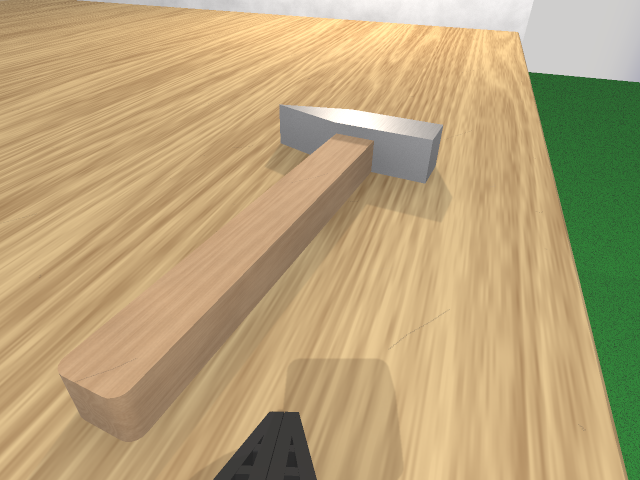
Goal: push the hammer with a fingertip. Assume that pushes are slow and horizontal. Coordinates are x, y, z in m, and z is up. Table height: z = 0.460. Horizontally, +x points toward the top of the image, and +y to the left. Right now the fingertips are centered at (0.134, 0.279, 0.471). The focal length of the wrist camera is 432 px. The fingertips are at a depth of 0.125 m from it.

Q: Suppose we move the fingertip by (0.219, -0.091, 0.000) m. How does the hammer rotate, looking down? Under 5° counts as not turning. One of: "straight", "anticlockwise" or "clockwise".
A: anticlockwise
